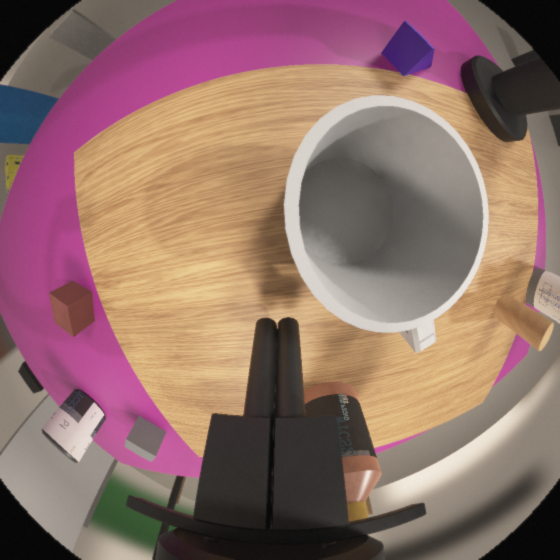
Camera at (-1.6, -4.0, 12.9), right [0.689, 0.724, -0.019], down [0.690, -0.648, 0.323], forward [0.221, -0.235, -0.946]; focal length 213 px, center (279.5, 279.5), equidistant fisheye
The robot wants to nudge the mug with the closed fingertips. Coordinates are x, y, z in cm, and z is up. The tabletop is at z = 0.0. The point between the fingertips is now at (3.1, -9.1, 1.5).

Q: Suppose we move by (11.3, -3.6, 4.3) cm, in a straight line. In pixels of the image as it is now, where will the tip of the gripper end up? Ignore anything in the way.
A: (341, 460)

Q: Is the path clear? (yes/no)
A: no

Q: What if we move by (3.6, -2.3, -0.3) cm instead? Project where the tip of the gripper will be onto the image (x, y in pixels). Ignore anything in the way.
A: (288, 372)

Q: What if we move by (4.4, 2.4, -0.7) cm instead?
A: (346, 339)
